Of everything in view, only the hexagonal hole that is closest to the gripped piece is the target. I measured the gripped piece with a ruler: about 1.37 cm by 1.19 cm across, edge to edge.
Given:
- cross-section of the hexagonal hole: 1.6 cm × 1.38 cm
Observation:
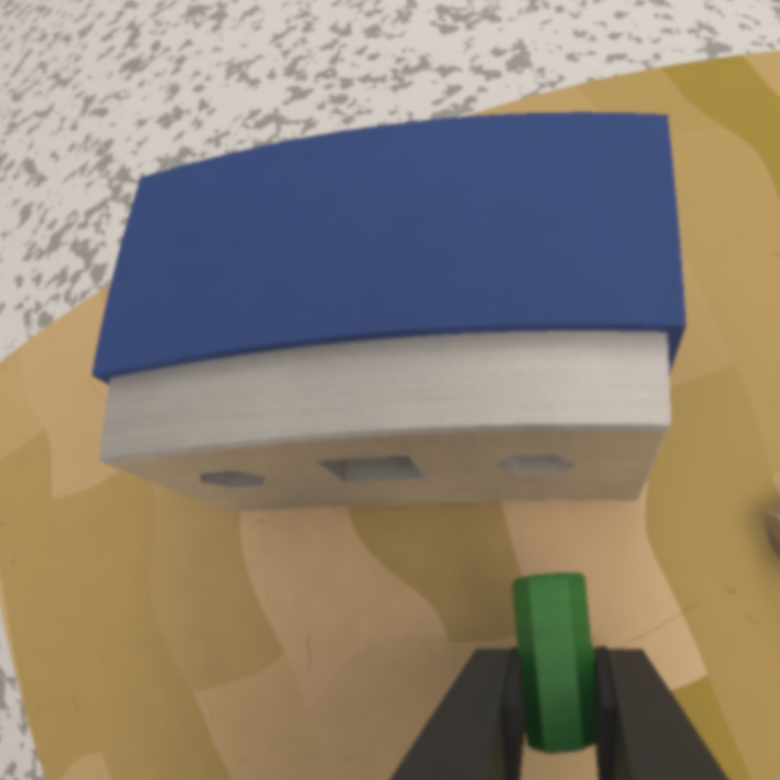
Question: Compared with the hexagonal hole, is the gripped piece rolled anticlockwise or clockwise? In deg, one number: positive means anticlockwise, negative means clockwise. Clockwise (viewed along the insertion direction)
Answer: -1
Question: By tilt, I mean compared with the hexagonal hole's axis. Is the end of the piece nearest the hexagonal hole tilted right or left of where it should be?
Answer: left
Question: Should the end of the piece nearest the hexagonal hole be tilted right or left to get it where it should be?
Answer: right
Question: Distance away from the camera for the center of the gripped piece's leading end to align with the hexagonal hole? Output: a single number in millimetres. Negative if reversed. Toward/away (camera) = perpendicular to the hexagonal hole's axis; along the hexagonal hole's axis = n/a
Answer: 1.7
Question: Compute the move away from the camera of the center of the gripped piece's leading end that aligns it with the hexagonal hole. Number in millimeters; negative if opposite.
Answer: 1.7
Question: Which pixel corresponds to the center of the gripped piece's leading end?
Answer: (547,574)
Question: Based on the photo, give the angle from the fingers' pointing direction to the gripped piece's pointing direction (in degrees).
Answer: 69
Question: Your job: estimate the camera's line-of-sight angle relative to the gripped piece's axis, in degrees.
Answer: 86
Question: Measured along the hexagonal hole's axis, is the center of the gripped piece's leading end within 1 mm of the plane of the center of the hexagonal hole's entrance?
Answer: No
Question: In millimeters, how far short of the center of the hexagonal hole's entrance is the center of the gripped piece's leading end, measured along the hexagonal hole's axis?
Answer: 21.3 mm
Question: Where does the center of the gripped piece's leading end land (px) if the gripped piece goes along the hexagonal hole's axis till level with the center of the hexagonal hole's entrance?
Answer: (548,462)
